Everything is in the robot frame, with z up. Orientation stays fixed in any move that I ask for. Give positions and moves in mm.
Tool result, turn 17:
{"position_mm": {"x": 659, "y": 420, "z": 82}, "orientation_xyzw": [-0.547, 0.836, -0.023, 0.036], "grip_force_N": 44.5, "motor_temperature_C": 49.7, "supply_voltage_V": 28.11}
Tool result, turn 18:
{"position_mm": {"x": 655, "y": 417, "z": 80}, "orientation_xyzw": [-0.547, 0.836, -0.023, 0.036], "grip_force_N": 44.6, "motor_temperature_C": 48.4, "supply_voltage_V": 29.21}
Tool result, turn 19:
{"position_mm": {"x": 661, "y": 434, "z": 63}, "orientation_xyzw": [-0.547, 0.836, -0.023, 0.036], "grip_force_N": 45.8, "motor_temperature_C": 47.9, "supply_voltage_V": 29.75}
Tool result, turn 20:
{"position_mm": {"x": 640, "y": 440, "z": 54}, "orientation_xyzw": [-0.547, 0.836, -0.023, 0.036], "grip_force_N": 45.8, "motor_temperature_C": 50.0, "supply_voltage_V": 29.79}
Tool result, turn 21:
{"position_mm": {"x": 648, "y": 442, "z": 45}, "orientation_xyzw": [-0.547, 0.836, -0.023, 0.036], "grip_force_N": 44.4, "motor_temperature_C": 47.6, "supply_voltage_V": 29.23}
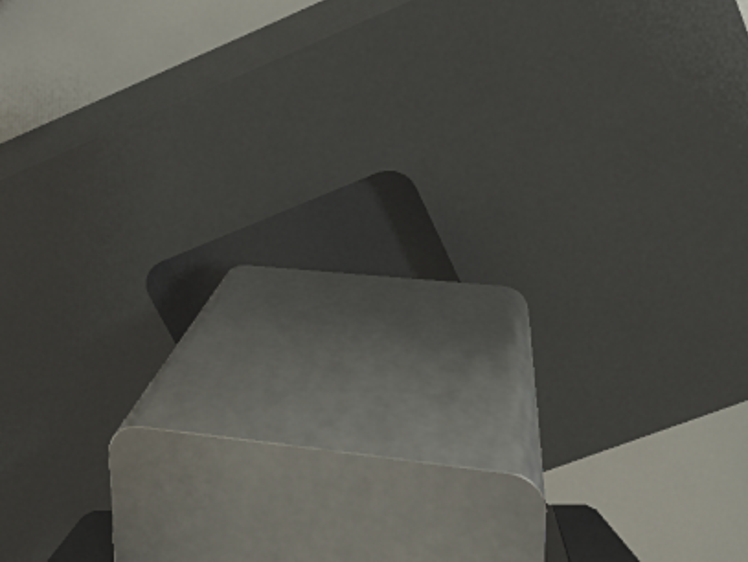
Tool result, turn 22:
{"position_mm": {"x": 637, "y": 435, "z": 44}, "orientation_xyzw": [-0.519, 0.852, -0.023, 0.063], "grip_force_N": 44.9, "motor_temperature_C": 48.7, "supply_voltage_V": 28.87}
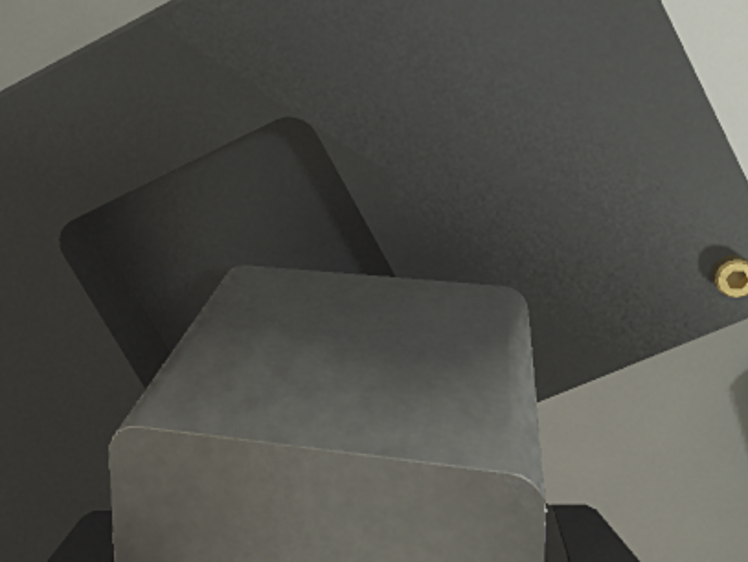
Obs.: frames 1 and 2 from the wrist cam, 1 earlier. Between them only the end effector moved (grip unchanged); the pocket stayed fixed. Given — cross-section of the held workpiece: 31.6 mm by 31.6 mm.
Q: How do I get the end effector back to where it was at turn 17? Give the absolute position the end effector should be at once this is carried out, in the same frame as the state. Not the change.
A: {"x": 659, "y": 420, "z": 82}
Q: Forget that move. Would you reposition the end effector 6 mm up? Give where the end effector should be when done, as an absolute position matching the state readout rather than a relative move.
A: {"x": 637, "y": 435, "z": 50}
